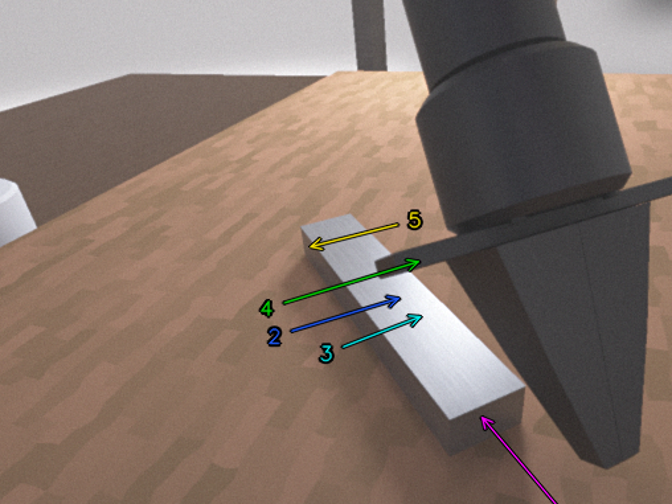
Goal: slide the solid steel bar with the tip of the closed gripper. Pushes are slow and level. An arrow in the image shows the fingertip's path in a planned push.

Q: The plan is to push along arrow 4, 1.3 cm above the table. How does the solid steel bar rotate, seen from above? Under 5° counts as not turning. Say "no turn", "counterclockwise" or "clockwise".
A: clockwise
